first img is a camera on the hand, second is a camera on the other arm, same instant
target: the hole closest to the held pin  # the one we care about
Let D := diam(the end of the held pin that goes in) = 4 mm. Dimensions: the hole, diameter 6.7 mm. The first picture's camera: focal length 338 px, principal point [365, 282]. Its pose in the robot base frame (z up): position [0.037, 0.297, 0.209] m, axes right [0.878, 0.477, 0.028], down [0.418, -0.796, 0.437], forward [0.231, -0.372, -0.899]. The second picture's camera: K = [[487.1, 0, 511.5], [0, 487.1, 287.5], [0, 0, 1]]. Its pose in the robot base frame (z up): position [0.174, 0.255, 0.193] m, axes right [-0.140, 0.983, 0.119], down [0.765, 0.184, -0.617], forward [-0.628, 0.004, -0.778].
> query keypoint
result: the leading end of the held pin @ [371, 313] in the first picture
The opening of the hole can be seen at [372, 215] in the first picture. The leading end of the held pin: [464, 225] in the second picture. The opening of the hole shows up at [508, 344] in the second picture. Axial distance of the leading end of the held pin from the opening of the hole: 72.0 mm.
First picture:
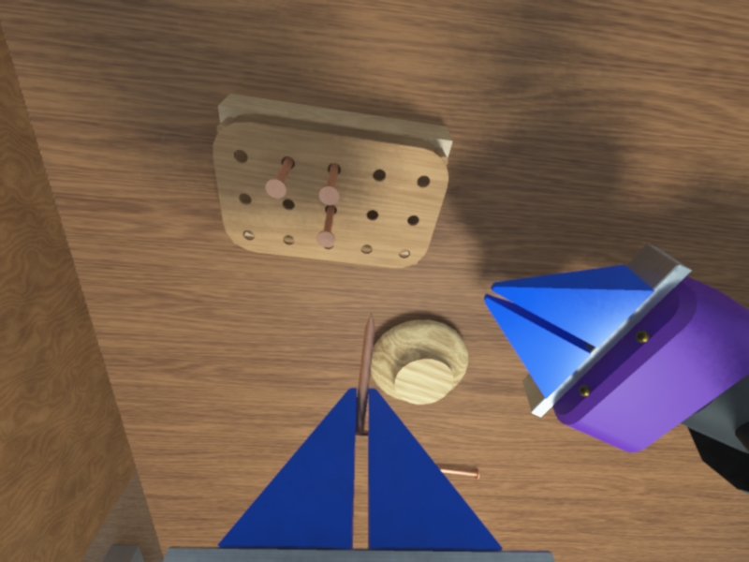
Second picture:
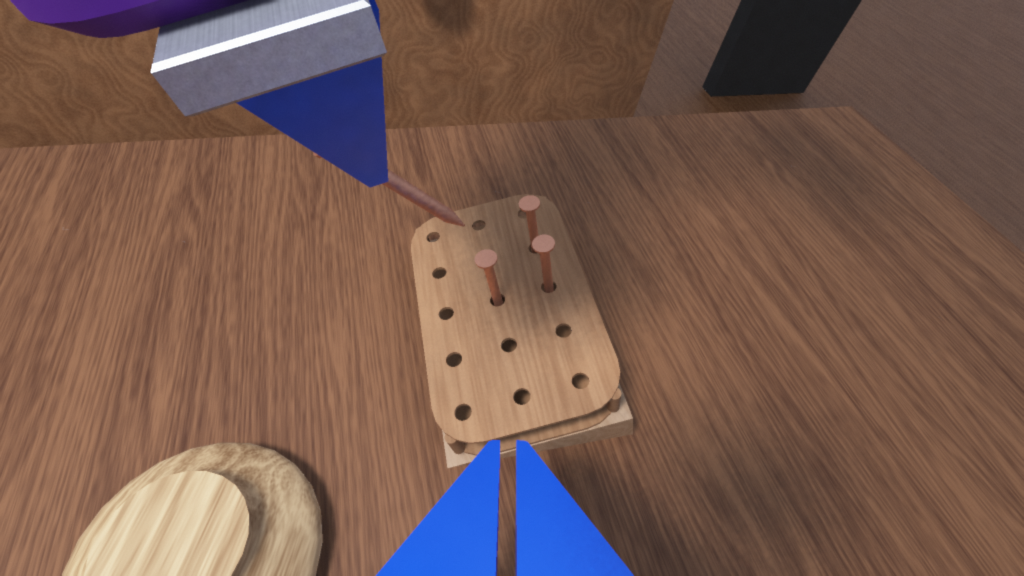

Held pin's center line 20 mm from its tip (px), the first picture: [365, 364]
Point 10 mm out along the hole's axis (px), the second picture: [505, 332]
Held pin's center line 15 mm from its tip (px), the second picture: [423, 200]
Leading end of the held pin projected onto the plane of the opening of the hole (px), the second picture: [501, 345]
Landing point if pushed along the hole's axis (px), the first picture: [370, 219]
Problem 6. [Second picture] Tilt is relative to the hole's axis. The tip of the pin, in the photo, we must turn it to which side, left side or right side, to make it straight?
left
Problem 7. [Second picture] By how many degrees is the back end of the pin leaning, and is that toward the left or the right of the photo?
33.5°, toward the left.
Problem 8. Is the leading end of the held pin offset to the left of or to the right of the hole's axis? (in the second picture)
Left
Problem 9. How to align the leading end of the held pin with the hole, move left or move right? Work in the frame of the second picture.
Right
